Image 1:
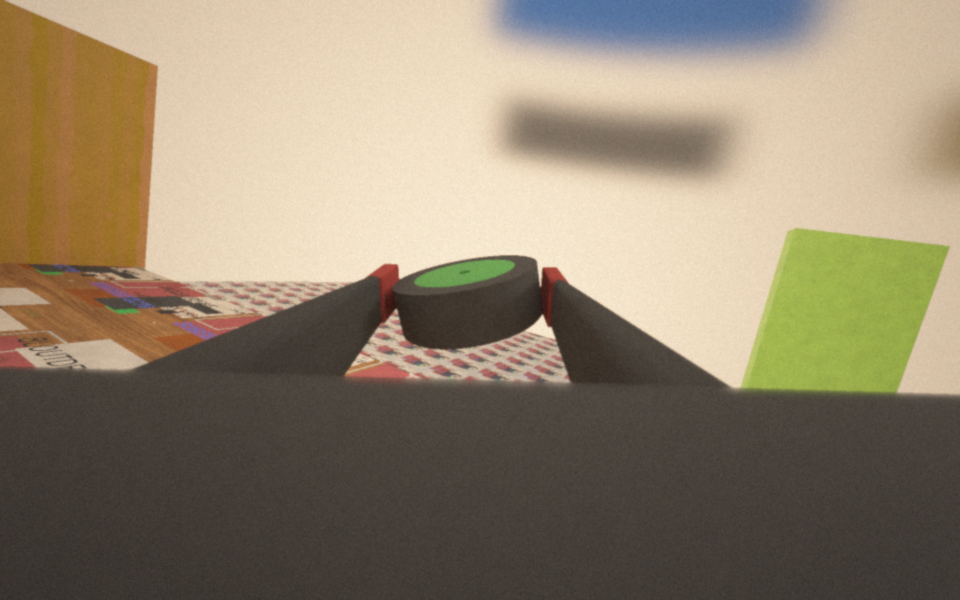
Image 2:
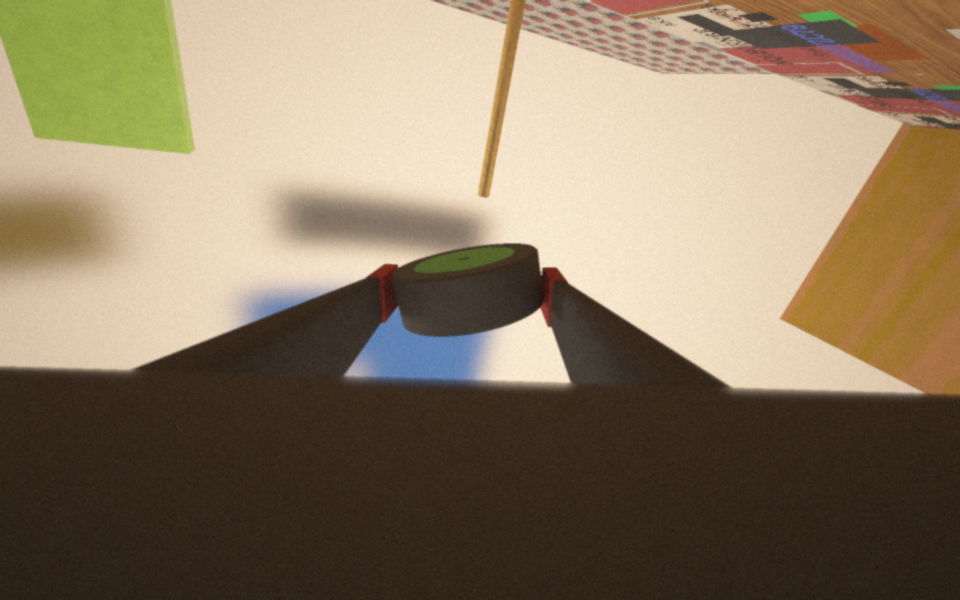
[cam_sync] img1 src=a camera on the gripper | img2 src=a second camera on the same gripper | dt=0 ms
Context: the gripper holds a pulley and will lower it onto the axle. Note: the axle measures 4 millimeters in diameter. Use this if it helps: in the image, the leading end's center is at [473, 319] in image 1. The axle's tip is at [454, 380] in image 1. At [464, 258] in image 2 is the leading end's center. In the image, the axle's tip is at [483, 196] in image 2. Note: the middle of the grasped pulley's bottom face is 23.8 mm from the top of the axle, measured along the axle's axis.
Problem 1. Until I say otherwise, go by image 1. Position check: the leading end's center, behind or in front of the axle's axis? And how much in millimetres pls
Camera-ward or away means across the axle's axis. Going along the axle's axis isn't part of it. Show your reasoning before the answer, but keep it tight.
Image 1: leading end at [473, 319], axle at [454, 380]
Image 2: leading end at [464, 258], axle at [483, 196]
Let g be the gap along the axis, d the offset away from image 1's camera, and s the offset to the right in image 1
s ≈ 2.9 mm
In image 1 it looks 23.4 mm out along the axis: 0.94 g + 0.35 d = 23.4
In image 2 it looks 22.7 mm out along the axis: 0.98 g - 0.2 d = 22.7
Solving: g = 23.8 mm, d = 3.0 mm
Answer: 3.0 mm behind

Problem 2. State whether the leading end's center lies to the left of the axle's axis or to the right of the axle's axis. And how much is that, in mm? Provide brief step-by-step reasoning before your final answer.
Leading end at [473, 319], axle at [454, 380]
Gap along the axis ≈ 23.8 mm
Pushed straight on, it lands at [461, 378]
Its miss has a component of 7.4 px to the right
Scale that way ≈ 2.58 px/mm
Offset = 7.4 / 2.58 = 2.9 mm
Answer: 2.9 mm right

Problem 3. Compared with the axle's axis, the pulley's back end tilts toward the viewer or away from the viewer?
toward

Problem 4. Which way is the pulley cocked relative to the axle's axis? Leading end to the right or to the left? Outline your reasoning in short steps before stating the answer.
Leading end at [473, 319]
10 mm back along its center line: [468, 295]
If it were straight, that would be at [478, 294]
The difference has a component of 9.1 px to the left
At about 2.65 px/mm, that's 9.1 / 2.65 = 3.4 mm
Its back end leans asin(3.4 / 10) = 20° that way, so its leading end points to the right
Answer: right
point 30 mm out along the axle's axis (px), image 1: [468, 304]
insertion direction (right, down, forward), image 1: [-0.19, 0.97, 0.14]
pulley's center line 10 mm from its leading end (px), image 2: [469, 284]
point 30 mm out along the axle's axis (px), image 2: [468, 278]
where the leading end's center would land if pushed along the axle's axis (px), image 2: [475, 192]

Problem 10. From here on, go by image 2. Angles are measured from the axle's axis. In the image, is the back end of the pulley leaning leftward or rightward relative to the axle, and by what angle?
Rightward, 20°
